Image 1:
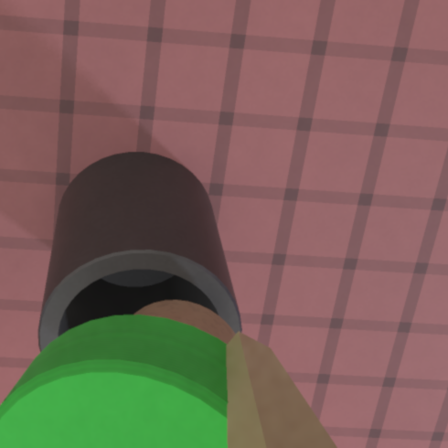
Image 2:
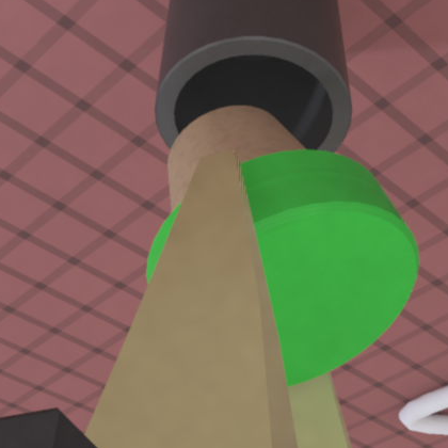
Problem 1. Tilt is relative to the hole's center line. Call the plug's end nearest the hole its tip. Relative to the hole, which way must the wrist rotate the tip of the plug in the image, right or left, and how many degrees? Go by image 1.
Left, 14 degrees
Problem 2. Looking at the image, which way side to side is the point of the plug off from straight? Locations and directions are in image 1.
Right
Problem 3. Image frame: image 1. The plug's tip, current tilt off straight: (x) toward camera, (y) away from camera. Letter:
y
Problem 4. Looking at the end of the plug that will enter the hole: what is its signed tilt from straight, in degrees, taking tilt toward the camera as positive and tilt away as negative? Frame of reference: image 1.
-13°
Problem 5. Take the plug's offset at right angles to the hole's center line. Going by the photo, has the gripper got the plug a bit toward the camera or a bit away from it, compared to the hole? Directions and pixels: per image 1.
A bit away from the camera, 1.2 mm.
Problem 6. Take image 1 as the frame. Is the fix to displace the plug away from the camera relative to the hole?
No
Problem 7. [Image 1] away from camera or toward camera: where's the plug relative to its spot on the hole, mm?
away from camera, 1.2 mm
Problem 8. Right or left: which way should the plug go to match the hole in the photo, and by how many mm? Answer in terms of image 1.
Left, 6.4 mm
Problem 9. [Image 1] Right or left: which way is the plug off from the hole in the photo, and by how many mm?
Right, 6.4 mm
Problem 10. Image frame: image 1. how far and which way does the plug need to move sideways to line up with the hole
6.4 mm left
